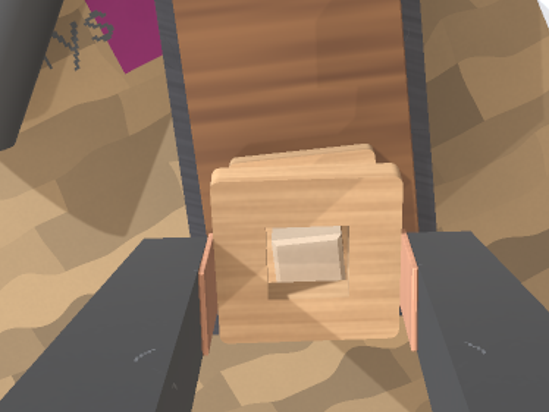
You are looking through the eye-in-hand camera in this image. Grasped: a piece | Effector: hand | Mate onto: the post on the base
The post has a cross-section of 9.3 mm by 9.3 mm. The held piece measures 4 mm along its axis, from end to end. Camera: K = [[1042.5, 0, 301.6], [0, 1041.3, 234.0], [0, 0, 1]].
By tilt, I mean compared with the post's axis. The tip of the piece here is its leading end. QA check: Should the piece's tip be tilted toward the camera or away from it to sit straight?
The tip should be tilted 10° away from the camera.

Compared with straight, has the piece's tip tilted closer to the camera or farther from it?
Closer to the camera.

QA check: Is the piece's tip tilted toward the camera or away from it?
The tip is tilted 10° toward the camera.

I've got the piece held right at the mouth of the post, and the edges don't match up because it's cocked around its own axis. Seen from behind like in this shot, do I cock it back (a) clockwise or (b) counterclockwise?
b

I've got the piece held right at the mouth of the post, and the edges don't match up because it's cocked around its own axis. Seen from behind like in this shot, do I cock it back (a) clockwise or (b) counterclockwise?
b

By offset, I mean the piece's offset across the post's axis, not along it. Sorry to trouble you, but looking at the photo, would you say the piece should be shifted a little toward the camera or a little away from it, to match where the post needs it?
away

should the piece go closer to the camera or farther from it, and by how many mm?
farther from the camera, 7 mm
